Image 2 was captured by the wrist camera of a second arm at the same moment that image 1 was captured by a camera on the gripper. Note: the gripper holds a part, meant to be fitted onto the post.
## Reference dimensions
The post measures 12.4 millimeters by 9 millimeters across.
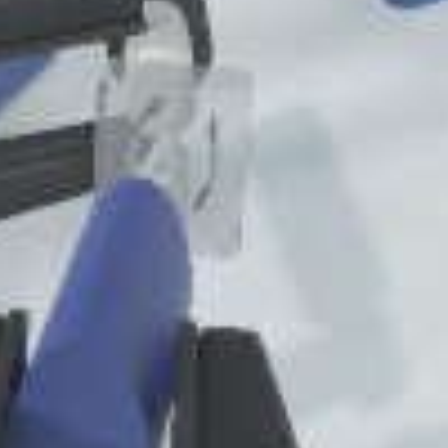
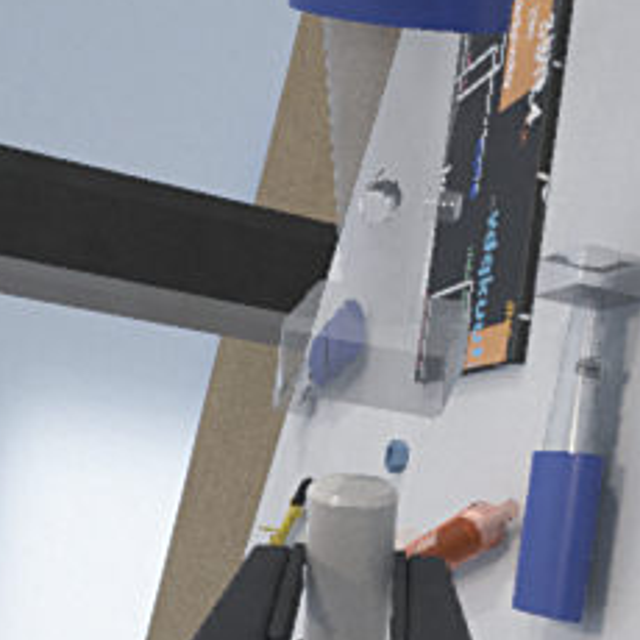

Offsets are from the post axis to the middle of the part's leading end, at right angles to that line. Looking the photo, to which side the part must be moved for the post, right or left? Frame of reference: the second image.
Left
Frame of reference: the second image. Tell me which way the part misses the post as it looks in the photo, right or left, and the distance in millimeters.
Right, 2.1 millimeters
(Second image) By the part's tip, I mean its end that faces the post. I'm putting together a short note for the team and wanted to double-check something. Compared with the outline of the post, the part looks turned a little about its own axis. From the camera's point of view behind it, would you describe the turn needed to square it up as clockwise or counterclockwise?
Counterclockwise
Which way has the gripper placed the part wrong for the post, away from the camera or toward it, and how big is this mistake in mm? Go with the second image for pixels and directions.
Away from the camera, 1.3 mm.
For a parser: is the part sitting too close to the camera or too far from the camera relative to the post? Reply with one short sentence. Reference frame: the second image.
It is too far from the camera.
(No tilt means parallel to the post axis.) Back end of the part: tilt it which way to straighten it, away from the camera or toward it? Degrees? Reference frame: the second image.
Away from the camera, 7.0°
